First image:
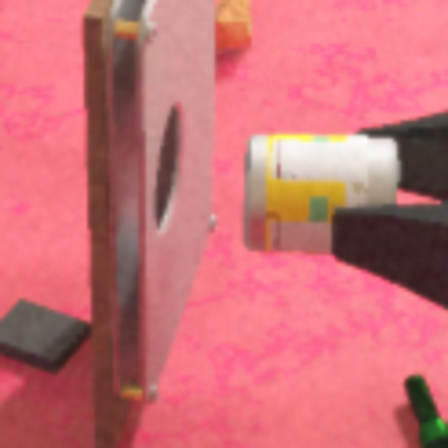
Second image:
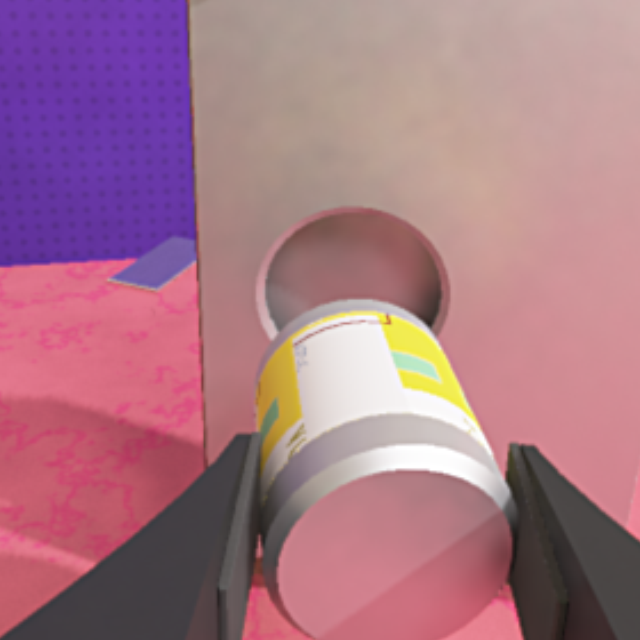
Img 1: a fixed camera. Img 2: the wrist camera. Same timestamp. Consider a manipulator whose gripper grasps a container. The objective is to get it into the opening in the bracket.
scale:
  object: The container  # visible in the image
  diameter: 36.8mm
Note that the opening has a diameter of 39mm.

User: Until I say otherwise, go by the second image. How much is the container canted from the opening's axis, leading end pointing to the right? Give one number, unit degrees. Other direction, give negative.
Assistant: -9
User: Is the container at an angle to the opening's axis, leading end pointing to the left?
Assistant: yes
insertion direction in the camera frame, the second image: [0.02, -0.36, 0.93]
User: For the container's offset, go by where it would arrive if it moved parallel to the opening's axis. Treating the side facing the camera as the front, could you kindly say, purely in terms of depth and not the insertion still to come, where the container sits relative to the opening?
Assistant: Behind it
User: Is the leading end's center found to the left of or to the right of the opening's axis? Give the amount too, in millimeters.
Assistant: left, 0.1 mm
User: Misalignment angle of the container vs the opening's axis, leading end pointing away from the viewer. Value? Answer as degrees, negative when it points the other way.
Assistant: 0
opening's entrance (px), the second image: (352,297)
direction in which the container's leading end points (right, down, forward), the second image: [-0.13, -0.36, 0.93]
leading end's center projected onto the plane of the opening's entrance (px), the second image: (351,320)
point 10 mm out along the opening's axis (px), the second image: (352,319)
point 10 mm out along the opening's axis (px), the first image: (201,172)
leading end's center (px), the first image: (244,192)
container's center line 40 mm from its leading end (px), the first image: (374,196)
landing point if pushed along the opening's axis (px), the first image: (170,182)
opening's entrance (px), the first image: (170,168)
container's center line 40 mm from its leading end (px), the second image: (388,531)
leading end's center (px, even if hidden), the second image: (350,380)
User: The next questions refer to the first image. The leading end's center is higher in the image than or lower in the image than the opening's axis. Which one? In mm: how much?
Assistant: lower, 4.5 mm
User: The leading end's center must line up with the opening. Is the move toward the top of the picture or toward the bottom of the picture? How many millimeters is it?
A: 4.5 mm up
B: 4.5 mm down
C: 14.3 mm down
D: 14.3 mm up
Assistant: A
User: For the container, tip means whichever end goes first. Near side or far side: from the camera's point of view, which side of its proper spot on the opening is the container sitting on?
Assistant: Far side
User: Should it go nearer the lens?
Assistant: Yes
